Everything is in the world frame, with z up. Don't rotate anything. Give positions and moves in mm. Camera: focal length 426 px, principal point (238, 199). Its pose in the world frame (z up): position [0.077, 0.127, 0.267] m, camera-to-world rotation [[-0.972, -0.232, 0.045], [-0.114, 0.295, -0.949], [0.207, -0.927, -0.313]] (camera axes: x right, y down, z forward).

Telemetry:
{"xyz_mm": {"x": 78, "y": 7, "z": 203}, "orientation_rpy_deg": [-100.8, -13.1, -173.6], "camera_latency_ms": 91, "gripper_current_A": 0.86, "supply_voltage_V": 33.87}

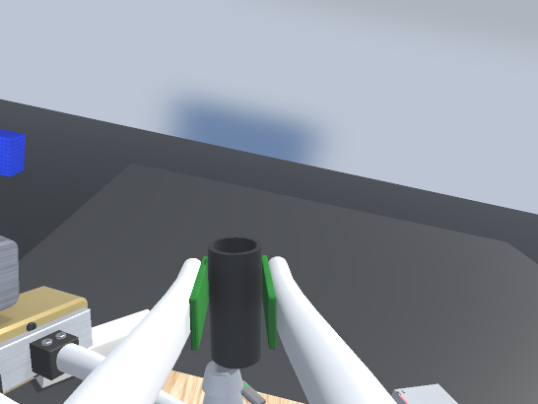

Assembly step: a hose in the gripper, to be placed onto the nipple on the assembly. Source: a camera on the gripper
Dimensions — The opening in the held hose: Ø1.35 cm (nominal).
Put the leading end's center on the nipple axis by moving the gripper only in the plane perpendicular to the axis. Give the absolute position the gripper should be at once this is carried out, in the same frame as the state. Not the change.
{"x": 82, "y": 10, "z": 202}
